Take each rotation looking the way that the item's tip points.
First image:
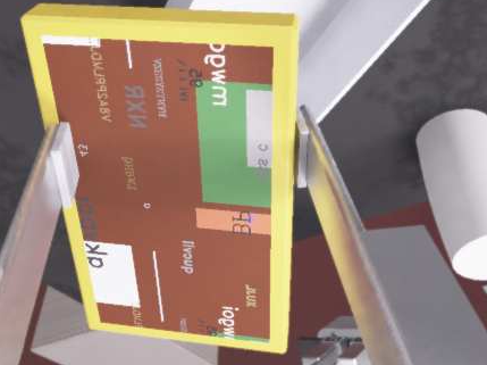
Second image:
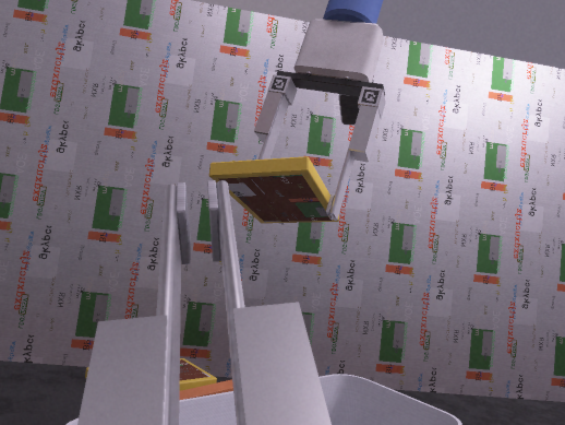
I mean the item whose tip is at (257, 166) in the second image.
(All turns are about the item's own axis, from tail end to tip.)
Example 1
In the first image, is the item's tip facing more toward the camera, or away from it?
Away
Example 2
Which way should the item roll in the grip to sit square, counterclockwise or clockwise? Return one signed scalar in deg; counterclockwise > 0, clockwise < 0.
15.4
